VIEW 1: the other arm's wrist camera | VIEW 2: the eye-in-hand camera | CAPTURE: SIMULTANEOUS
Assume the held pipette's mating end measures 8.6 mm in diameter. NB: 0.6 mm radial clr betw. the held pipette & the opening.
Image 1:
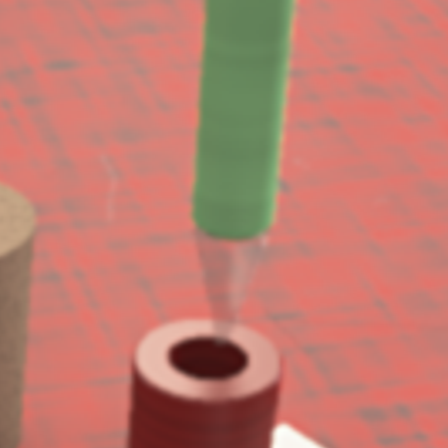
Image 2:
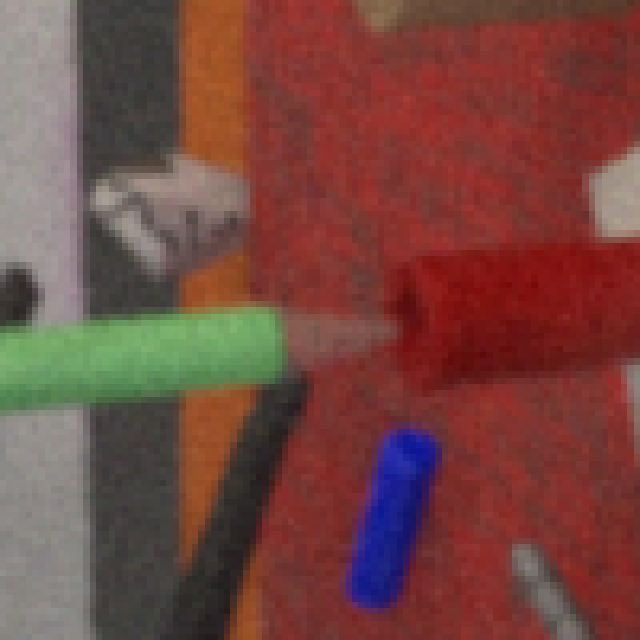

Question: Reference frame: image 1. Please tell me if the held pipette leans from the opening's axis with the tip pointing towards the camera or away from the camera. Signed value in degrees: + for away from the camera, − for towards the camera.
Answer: 0
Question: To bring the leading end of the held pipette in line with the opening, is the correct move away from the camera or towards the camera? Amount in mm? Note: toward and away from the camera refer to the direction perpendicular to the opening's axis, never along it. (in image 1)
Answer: Towards, 0.7 mm
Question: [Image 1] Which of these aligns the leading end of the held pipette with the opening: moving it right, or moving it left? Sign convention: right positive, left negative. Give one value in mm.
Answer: -1.5
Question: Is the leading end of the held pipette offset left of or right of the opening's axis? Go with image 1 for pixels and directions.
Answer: Right
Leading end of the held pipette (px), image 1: [222, 339]
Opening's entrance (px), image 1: [207, 358]
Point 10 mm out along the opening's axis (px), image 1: [215, 283]
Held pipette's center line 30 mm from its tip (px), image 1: [241, 98]
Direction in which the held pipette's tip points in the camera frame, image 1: [0.05, 0.78, 0.63]
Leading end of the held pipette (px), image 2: [397, 330]
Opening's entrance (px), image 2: [409, 326]
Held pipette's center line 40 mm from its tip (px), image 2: [60, 366]
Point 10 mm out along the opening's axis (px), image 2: [332, 335]
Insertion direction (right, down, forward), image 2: [0.89, -0.09, 0.46]
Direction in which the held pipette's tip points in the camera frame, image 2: [0.89, -0.08, 0.44]
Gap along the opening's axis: 2.2 mm
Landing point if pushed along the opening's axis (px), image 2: [414, 328]
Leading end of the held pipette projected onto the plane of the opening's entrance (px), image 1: [220, 355]
